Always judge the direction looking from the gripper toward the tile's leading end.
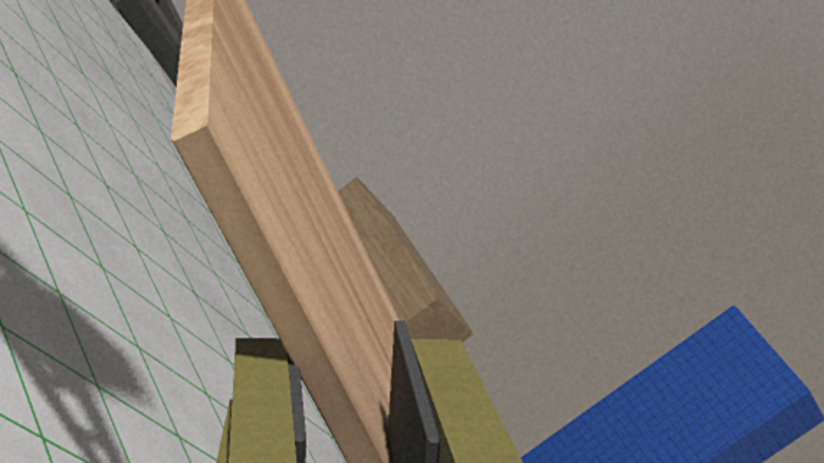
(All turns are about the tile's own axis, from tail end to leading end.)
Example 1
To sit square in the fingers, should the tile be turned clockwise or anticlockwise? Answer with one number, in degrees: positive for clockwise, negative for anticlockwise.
+26
